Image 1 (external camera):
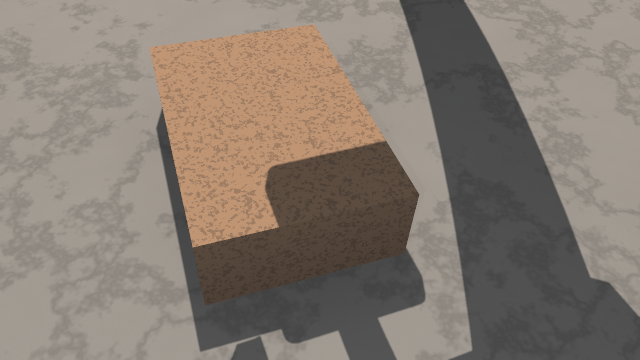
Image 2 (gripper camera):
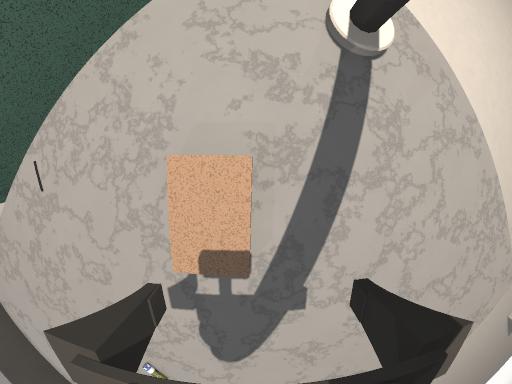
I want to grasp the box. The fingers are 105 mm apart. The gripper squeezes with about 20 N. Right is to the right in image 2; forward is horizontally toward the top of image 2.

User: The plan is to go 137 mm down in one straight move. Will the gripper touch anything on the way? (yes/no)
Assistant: yes
